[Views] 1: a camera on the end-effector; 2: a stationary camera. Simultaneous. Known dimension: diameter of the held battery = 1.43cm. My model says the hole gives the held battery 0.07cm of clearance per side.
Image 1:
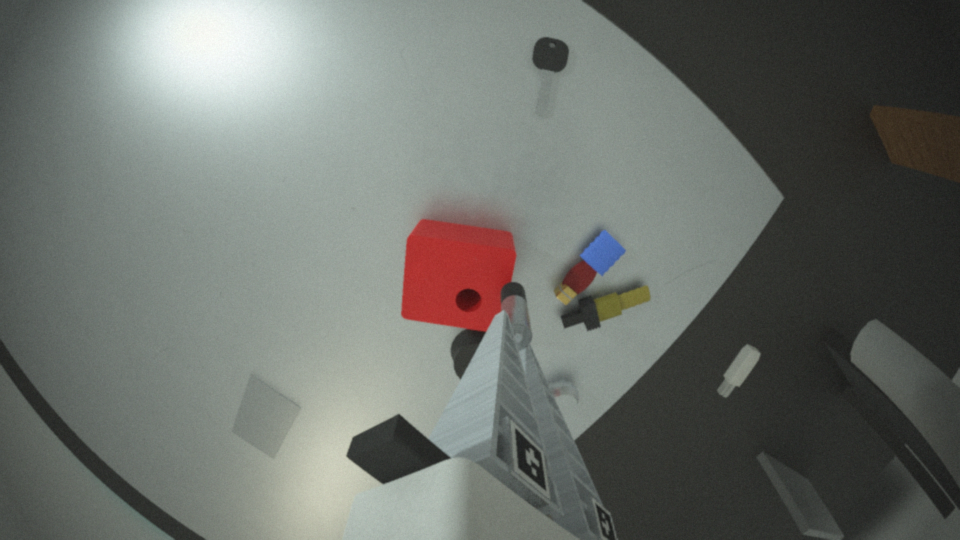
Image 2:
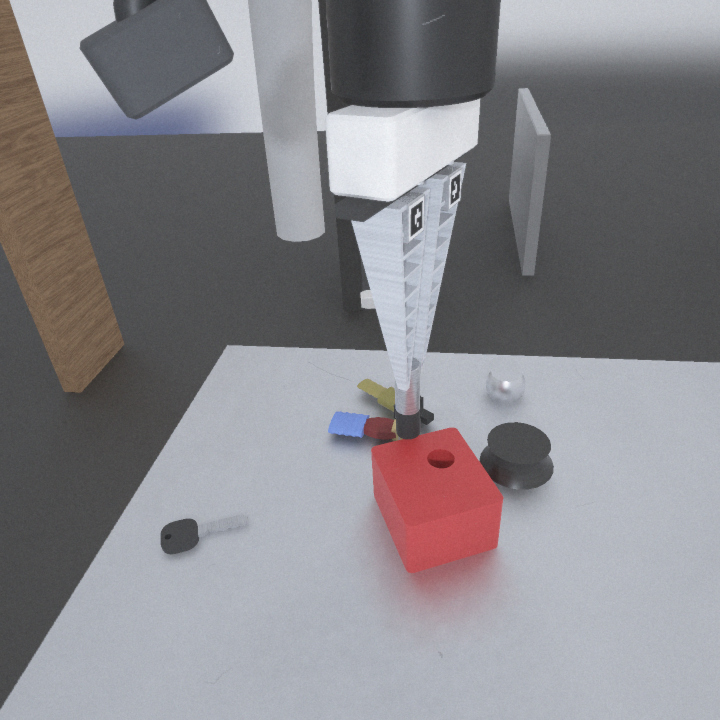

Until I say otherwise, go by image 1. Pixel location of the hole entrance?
(468, 300)
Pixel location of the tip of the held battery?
(512, 292)
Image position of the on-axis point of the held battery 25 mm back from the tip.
(514, 312)
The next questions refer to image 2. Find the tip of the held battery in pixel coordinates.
(408, 431)
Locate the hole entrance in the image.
(440, 458)
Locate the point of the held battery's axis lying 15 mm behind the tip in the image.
(407, 412)
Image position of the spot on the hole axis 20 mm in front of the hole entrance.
(441, 431)
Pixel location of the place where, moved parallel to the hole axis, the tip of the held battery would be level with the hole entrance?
(408, 435)
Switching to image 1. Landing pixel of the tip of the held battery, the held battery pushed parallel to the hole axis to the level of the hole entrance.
(512, 290)
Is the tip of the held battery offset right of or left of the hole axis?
Right
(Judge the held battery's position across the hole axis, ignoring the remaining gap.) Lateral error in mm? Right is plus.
26.0 mm
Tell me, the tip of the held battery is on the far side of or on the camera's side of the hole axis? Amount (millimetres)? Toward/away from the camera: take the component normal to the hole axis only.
6.4 mm to the camera's side
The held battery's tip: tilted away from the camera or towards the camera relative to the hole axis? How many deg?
1 degree away
